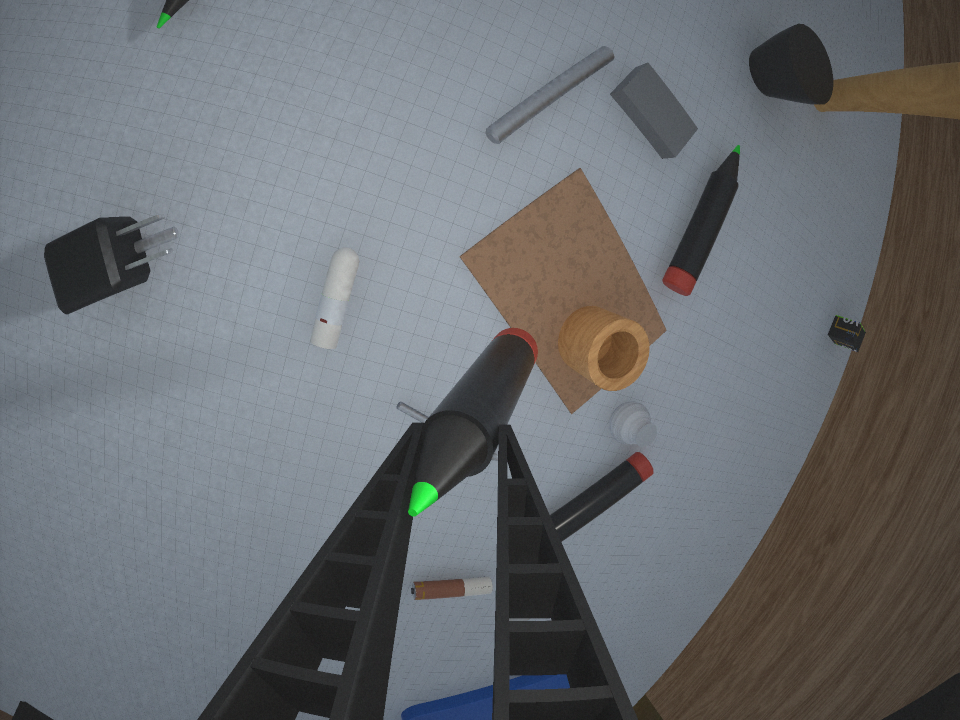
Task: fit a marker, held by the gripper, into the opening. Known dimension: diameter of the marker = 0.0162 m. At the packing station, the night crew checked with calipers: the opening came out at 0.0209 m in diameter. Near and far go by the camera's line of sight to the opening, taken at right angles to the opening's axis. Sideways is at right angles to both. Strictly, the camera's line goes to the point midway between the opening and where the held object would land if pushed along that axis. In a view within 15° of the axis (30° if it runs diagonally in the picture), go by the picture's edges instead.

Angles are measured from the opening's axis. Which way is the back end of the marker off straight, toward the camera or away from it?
Toward the camera, by 27°.
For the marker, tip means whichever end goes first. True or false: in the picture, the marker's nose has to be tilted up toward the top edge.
False
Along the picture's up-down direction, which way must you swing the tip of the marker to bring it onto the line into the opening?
Downward
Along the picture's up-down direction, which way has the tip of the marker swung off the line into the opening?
Upward
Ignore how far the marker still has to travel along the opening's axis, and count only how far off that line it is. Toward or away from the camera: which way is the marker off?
Toward the camera
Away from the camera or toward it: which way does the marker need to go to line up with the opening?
away
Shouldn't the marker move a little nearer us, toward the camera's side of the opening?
No
